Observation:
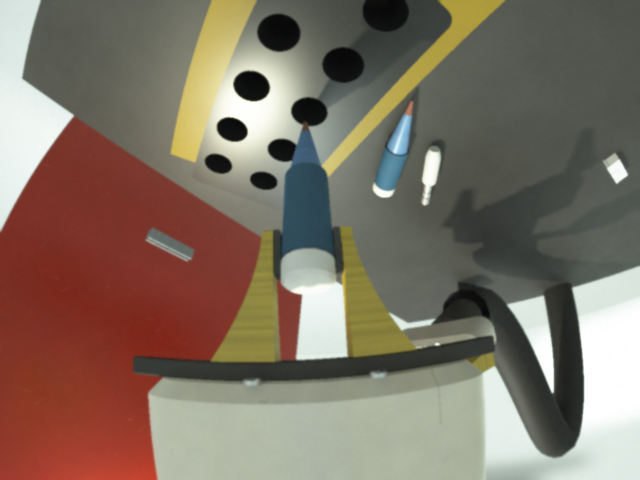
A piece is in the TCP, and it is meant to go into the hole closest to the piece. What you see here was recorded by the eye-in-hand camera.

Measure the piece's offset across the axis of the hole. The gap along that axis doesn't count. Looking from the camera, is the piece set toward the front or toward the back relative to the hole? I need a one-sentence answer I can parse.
It is set toward the back.

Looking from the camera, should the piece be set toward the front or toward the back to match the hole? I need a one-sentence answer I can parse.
It should be set toward the front.

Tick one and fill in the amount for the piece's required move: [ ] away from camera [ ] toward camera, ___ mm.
Toward camera, 6.7 mm

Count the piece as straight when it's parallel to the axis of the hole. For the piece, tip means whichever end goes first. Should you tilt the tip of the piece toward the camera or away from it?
toward

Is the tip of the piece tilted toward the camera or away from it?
away

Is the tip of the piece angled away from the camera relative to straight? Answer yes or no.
yes

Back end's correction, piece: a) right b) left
b

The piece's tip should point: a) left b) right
b

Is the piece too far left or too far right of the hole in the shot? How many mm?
Left, 0.9 mm

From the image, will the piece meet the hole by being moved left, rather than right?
No
